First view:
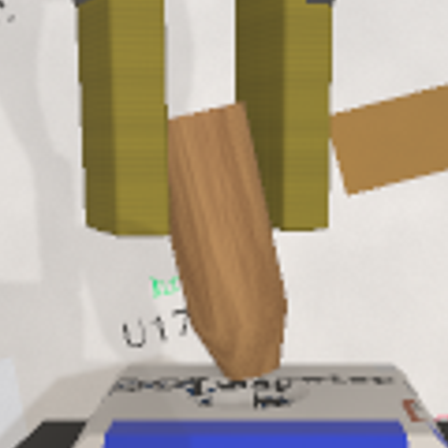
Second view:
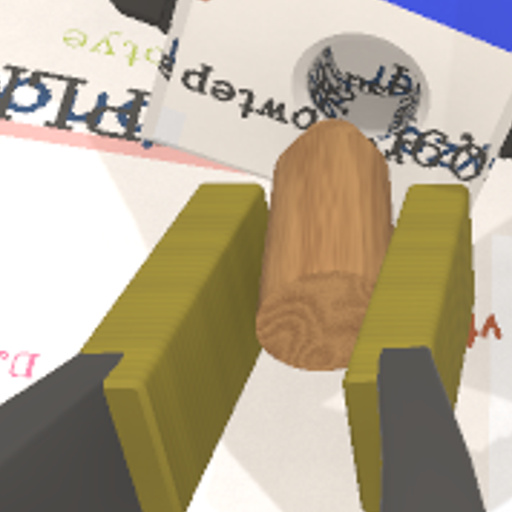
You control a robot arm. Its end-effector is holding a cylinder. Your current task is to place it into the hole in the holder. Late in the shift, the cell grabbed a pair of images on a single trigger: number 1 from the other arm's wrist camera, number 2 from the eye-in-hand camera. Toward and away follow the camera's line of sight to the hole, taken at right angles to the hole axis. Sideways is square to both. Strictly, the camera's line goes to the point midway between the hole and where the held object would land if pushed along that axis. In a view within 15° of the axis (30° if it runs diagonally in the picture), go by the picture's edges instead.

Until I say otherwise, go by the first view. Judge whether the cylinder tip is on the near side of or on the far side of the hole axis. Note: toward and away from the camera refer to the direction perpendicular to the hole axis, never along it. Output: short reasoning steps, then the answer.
The first view: tip at (252, 370), hole at (244, 391)
The second view: tip at (333, 143), hole at (361, 94)
Let g be the gap along the axis, d the offset away from the first view's camera, and s the offset to the right in the first view
s ≈ 1.2 mm
In the first view it looks 3.2 mm out along the axis: 0.97 g + 0.24 d = 3.2
In the second view it looks 8.2 mm out along the axis: 0.49 g + 0.87 d + 0.08 s = 8.2
Solving: g = 1.2 mm, d = 8.7 mm
=> Far side

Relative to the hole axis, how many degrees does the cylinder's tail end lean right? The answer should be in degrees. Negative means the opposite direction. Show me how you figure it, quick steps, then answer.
Tip at (252, 370)
30 mm back along its center line: (206, 173)
If it were straight, that would be at (252, 168)
The difference has a component of 45.6 px left
At about 6.96 px/mm, that's 45.6 / 6.96 = 6.6 mm
Its tail end leans asin(6.6 / 30) = 13° that way, so its tip points right
=> -13

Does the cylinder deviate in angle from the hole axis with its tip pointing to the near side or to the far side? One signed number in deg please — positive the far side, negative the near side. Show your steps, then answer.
If it were straight, the cylinder would be seen about 77° from end-on
It's seen about 76° from end-on
Its tail end leans 77 - 76 = 1° to the near side, so its tip points to the far side
=> +1
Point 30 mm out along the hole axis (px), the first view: (243, 178)
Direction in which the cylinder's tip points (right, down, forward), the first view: [0.22, 0.93, 0.29]
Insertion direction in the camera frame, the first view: [0.00, 0.97, 0.26]
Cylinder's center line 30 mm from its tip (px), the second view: (330, 274)
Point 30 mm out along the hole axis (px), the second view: (303, 208)
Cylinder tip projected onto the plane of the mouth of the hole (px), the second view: (335, 140)
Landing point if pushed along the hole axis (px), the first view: (252, 377)

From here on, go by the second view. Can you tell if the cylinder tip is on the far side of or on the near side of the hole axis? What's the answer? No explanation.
Far side
